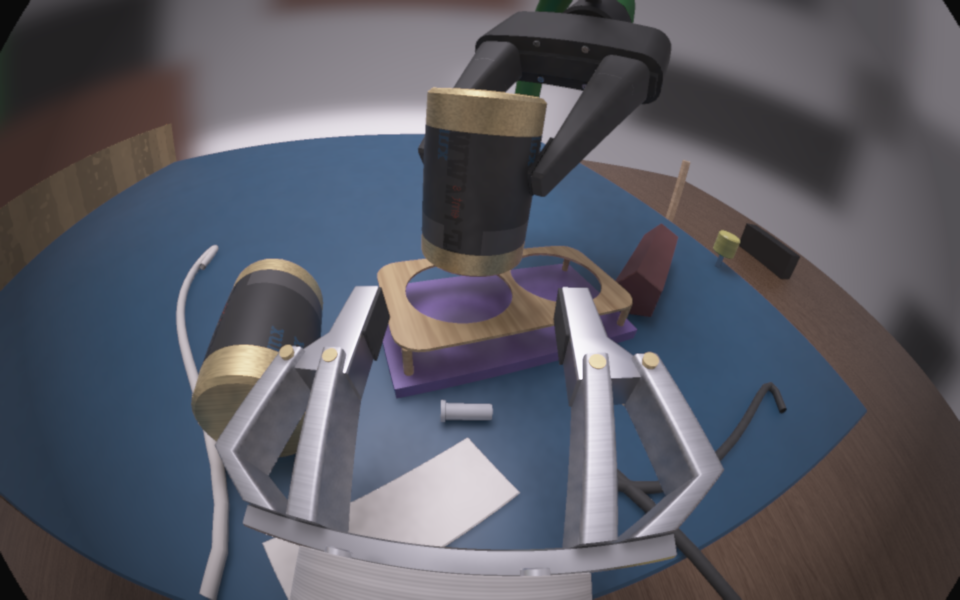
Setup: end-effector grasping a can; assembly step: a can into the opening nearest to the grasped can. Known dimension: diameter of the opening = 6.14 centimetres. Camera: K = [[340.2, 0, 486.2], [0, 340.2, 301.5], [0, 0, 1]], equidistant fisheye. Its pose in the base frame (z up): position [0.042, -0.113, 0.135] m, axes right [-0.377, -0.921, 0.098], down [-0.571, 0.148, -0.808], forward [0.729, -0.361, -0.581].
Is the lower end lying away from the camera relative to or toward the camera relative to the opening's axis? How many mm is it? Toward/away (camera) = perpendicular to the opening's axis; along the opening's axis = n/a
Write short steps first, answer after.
Lower end at [471, 252], opening at [459, 288]
Gap along the axis ≈ 22.4 mm
Pushed straight in, it lands at [469, 286]
Its miss has a component of 2.9 px away from the camera
Scale that way ≈ 0.96 px/mm
Offset = 2.9 / 0.96 = 3.0 mm
Final answer: Away, 3.0 mm
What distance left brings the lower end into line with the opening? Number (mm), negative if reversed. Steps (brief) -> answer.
Lower end at [471, 252], opening at [459, 288]
Gap along the axis ≈ 22.4 mm
Pushed straight in, it lands at [469, 286]
Its miss has a component of 9.7 px right
Scale that way ≈ 1.74 px/mm
Offset = 9.7 / 1.74 = 5.6 mm
Final answer: +5.6
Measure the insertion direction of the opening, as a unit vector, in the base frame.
[0.00, 0.00, -1.00]
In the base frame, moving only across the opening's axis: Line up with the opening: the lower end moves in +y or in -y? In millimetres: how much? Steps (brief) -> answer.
Move right ≈ -5.6 mm, along [-0.37, -0.93, 0.00]
Move away from the camera ≈ -3.0 mm, along [0.93, -0.37, 0.00]
y: -5.6 × -0.93 + -3.0 × -0.37 = 6.3 mm
Final answer: +y, 6.3 mm
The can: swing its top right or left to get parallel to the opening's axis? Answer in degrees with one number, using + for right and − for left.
0
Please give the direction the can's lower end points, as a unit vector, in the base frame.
[0.01, 0.00, -1.00]
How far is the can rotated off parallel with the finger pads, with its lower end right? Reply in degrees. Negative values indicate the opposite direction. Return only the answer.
0
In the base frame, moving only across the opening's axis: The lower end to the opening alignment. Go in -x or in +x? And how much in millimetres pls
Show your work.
Move right ≈ -5.6 mm, along [-0.37, -0.93, 0.00]
Move away from the camera ≈ -3.0 mm, along [0.93, -0.37, 0.00]
x: -5.6 × -0.37 + -3.0 × 0.93 = -0.7 mm
Final answer: -x, 0.7 mm
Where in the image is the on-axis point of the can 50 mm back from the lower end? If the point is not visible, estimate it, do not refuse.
[480, 161]
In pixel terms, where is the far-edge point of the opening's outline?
[461, 262]
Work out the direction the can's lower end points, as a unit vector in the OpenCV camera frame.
[-0.10, 0.80, 0.59]
